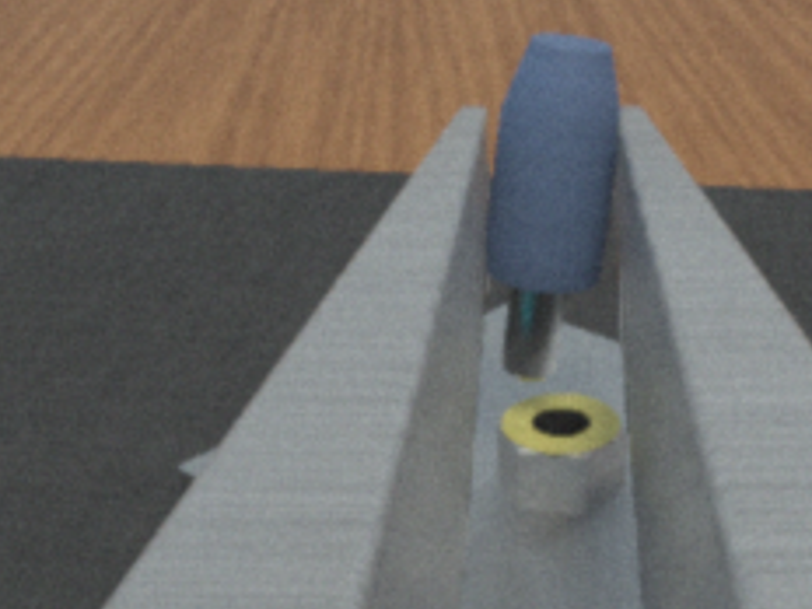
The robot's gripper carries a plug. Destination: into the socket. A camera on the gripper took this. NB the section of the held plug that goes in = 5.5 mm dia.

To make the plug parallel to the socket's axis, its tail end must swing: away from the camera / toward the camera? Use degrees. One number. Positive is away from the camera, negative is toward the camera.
-3
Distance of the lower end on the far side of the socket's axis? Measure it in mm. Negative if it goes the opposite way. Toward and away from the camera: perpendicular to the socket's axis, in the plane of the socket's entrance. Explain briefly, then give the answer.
Lower end at (526, 373), socket at (561, 422)
Gap along the axis ≈ 4.0 mm
Pushed straight in, it lands at (527, 409)
Its miss has a component of 12.7 px away from the camera
Scale that way ≈ 5.06 px/mm
Offset = 12.7 / 5.06 = 2.5 mm
Final answer: 2.5
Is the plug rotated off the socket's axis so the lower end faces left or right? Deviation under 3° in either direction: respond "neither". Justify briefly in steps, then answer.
Lower end at (526, 373)
30 mm back along its center line: (566, 80)
If it were straight, that would be at (525, 82)
The difference has a component of 41.3 px right
At about 10.73 px/mm, that's 41.3 / 10.73 = 3.8 mm
Its tail end leans asin(3.8 / 30) = 7° that way, so its lower end points left
Final answer: Left
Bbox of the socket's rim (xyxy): [530, 407, 591, 438]
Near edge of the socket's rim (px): (561, 438)
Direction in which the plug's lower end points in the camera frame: [-0.13, 0.96, 0.25]
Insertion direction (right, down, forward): [0.00, 0.95, 0.31]
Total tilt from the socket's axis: 8°
